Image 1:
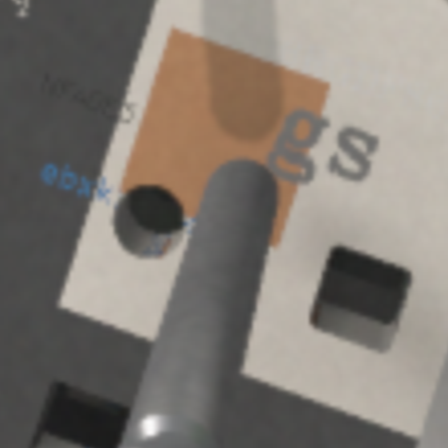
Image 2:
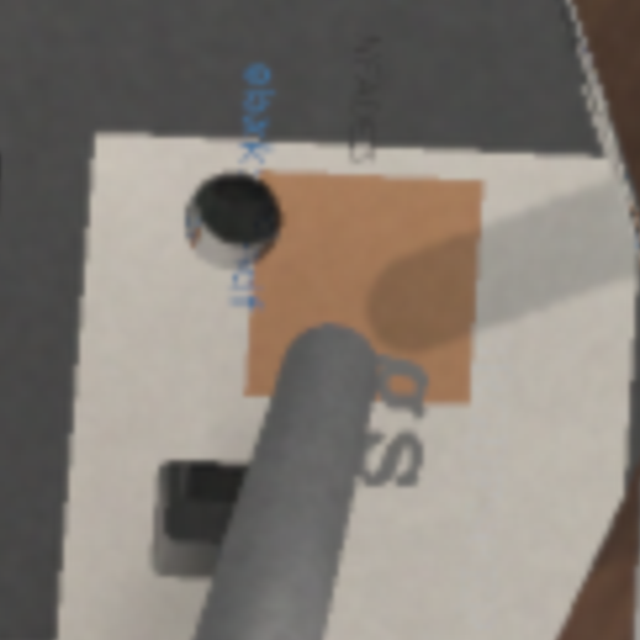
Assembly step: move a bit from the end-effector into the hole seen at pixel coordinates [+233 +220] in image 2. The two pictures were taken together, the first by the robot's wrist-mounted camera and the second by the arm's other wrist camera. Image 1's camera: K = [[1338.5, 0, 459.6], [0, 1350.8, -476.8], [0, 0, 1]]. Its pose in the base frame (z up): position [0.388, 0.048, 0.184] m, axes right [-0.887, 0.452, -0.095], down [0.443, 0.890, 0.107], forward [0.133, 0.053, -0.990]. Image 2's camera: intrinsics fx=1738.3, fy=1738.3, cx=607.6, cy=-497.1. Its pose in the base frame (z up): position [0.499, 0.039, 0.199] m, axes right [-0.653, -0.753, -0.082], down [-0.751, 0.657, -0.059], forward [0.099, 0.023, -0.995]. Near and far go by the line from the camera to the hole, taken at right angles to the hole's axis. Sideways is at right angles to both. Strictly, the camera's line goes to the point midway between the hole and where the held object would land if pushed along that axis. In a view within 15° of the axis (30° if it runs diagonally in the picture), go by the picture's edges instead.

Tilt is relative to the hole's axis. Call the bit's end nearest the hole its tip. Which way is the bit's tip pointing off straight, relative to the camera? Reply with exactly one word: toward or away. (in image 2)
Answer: toward

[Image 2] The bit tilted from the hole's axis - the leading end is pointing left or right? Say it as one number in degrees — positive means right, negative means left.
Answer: 0

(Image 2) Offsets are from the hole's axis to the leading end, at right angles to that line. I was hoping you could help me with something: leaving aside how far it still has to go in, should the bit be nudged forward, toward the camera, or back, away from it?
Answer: forward

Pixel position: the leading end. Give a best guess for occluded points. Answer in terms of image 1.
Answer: (243, 191)

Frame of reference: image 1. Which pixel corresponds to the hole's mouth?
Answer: (149, 221)

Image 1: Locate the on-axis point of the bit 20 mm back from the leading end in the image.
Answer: (217, 288)

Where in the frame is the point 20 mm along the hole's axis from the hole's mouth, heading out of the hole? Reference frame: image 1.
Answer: (99, 309)

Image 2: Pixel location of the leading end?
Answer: (331, 366)

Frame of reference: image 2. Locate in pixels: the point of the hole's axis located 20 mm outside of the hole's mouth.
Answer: (195, 302)

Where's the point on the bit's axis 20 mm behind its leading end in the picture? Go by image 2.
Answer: (298, 491)

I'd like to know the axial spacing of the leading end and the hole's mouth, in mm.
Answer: 6.8

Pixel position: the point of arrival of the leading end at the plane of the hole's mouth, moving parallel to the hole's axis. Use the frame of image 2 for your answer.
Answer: (339, 336)

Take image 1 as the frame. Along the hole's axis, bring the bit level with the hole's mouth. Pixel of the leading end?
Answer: (254, 166)

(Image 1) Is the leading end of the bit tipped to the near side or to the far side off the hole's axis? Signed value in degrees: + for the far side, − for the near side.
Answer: -1
